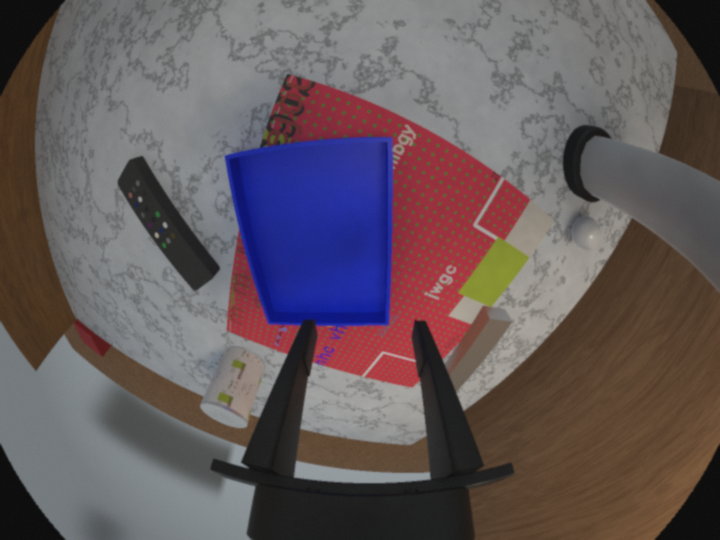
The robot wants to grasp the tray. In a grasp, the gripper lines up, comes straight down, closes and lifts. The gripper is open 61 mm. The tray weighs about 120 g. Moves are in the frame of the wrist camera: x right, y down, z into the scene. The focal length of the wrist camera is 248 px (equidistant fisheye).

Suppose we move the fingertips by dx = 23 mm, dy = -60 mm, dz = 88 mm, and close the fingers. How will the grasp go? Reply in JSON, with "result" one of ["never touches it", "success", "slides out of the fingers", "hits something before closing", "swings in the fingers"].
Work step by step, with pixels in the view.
Open fingertips: (355, 245) and (417, 246)
Their height above the table: 11 mm
Way in: clear.
The fingers overlap it by 11 mm from their tips.
Width at the pads: 3 mm
Once gripped, the pads press on it head-on.
Weight: about 120 g
Center of mass: (316, 242), 71 mm horizontally from the middle of where it's gripped
The pads can hold that.
Answer: {"result": "success"}

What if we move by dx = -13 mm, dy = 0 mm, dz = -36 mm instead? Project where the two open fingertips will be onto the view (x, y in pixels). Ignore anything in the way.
(280, 342) and (402, 346)

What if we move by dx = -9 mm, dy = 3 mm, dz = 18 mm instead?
(308, 325) and (394, 326)

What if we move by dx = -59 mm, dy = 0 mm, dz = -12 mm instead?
(226, 326) and (316, 333)

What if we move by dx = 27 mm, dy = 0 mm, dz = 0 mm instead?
(359, 328) and (453, 326)
